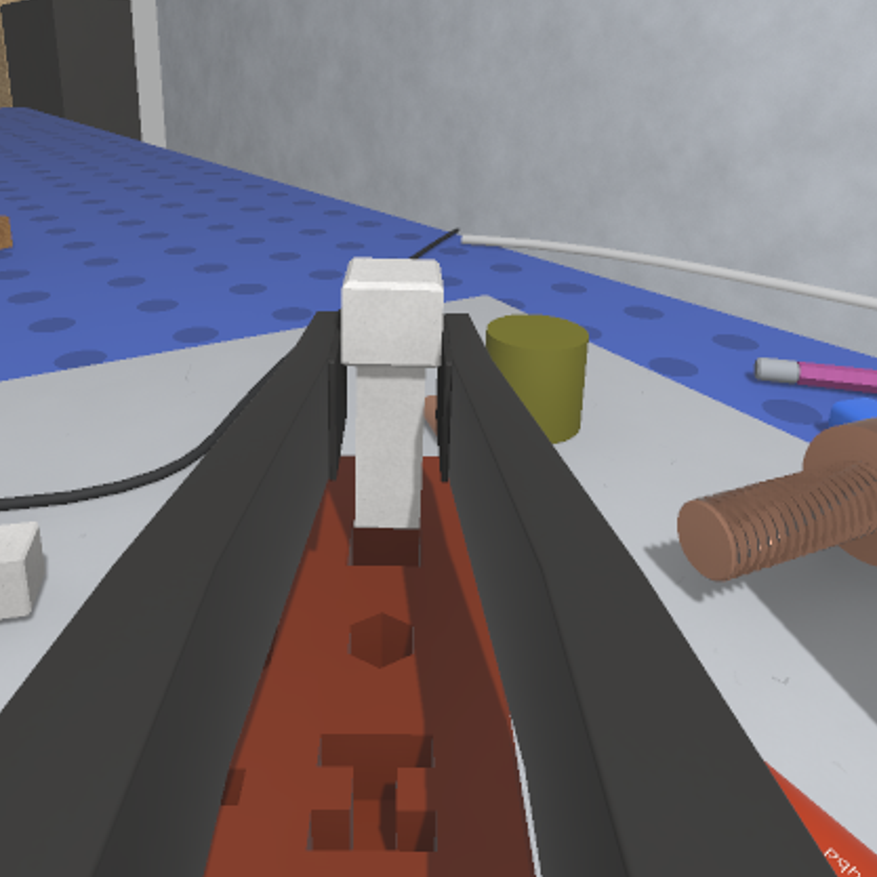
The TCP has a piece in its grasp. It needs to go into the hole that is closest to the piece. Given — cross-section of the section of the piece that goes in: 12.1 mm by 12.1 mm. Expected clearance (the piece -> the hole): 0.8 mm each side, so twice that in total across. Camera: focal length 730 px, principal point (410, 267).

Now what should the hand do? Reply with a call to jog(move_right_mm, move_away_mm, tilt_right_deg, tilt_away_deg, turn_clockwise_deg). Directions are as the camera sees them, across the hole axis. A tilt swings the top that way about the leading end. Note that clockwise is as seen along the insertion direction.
jog(-0.5, -0.5, -1, 0, 0)

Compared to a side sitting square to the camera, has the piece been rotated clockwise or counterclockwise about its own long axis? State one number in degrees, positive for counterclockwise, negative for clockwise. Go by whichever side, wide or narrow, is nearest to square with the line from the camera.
-0.5
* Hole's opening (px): (385, 541)
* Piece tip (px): (387, 510)
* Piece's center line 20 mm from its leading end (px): (390, 418)
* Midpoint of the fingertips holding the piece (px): (392, 365)
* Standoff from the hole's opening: 6.5 mm
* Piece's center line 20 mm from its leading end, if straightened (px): (389, 418)
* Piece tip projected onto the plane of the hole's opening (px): (387, 539)
